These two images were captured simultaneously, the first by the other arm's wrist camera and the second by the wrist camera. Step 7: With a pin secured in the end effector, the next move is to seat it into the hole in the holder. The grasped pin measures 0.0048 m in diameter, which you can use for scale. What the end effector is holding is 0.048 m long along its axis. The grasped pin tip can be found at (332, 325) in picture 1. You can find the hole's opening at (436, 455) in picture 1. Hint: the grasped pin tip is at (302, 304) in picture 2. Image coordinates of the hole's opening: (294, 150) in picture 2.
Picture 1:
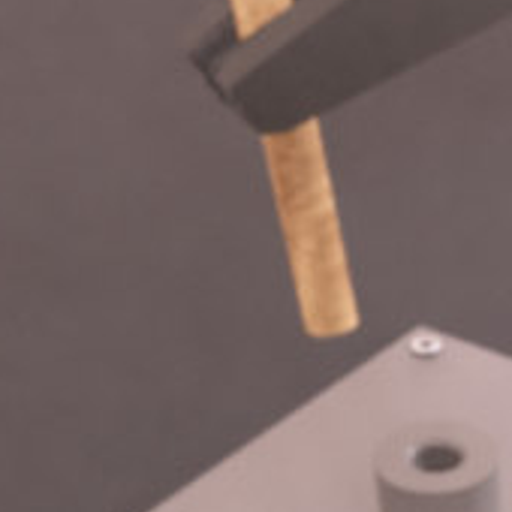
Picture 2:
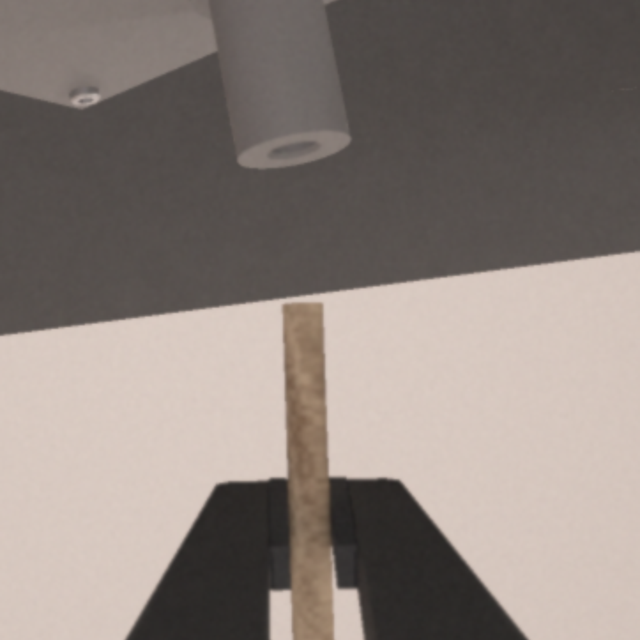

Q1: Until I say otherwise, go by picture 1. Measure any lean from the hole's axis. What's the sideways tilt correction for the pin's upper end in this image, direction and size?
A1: Right, 5°

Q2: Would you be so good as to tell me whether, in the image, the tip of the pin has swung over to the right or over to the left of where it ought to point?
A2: It has swung 5° over to the right.

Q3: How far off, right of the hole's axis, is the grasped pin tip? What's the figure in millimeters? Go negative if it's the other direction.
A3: -9

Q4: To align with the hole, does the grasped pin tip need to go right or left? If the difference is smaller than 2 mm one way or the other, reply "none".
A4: right

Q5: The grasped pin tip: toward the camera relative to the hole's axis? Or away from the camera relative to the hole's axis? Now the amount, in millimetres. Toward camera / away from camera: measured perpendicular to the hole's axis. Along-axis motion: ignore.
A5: toward, 1 mm

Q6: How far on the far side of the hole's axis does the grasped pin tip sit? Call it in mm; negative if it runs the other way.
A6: -1

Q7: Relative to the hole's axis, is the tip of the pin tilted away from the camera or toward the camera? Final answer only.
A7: toward

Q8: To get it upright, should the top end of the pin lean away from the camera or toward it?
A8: toward
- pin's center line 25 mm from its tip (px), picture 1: (270, 43)
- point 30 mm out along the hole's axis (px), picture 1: (414, 173)
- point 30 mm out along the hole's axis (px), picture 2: (344, 417)
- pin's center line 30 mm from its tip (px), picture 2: (311, 566)
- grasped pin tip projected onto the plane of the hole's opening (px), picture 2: (277, 172)
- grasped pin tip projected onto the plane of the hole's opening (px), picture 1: (349, 465)
